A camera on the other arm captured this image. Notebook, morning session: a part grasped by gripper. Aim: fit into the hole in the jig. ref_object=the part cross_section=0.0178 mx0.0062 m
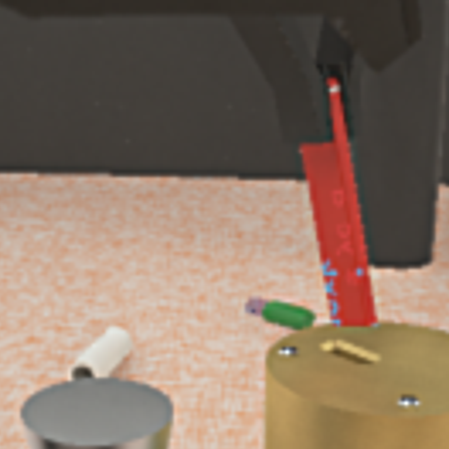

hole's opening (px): (349, 352)
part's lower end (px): (354, 324)
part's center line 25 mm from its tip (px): (342, 254)
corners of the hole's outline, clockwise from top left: (322, 346), (337, 342), (377, 357), (362, 362)
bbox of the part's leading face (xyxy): [333, 322, 376, 326]
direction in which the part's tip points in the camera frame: [0.17, 0.98, 0.08]
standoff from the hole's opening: 10.4 mm
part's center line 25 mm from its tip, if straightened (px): (359, 255)
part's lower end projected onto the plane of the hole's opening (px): (353, 352)

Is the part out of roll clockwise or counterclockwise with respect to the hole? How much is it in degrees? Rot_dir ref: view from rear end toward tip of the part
Can't tell exactly from this view: somewhere between 12° clockwise and 20° counterclockwise. A closer look or another angle would help.

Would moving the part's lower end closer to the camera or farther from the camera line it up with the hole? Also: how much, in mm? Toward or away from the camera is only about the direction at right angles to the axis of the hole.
Can't tell exactly from this view: probably between 4.0 mm closer and 10.0 mm farther. I'd look again from closer, or from another side.

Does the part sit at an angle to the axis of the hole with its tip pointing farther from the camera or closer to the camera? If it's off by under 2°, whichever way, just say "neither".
closer

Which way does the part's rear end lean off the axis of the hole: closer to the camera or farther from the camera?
farther

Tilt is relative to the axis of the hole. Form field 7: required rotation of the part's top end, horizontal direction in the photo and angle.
Right, 13°
